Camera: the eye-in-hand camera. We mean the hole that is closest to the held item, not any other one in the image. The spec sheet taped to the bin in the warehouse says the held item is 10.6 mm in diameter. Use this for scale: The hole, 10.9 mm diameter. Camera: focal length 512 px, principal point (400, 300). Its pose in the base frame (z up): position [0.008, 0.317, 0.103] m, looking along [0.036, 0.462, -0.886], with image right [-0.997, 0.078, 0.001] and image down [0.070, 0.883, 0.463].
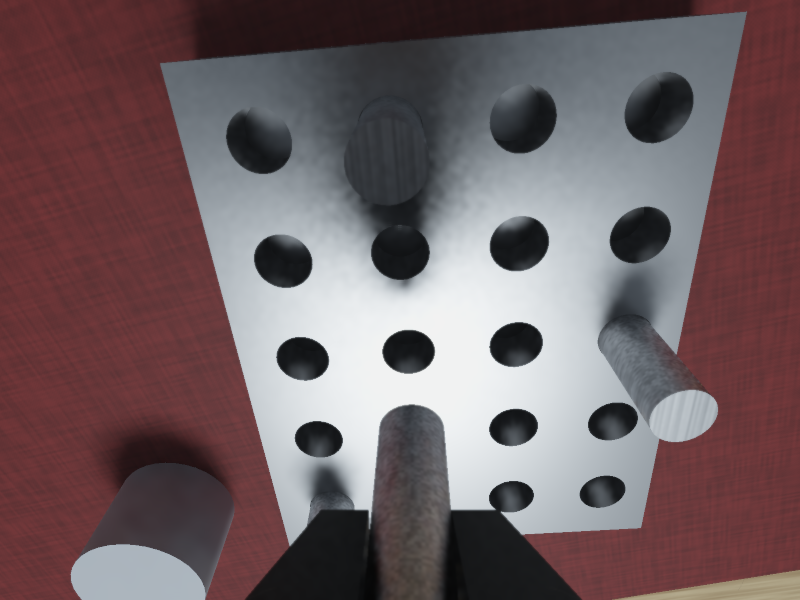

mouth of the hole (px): (408, 352)
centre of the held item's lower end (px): (411, 430)
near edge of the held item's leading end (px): (410, 404)
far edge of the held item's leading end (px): (412, 455)
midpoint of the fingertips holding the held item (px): (409, 532)
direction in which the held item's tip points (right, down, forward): [0.02, -0.45, 0.89]
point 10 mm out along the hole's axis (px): (409, 382)
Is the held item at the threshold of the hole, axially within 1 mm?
no
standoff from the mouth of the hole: 0.0241 m
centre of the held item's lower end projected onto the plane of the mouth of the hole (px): (409, 348)
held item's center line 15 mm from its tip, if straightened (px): (414, 507)
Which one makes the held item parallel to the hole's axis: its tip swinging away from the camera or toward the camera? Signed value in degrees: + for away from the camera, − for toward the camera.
-1
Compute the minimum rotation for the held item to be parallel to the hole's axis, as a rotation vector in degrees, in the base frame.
[-1, -1, 0]
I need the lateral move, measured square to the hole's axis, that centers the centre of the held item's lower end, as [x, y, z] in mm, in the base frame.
[0.2, 0.9, 0.0]
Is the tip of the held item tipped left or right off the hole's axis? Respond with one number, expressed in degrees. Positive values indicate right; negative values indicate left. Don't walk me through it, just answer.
+1
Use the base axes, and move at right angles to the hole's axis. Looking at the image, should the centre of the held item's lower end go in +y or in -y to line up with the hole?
+y
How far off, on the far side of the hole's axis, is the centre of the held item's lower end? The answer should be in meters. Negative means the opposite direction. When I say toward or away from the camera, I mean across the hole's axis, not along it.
-0.0009
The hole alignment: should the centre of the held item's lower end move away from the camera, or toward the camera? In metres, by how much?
0.0009 m away
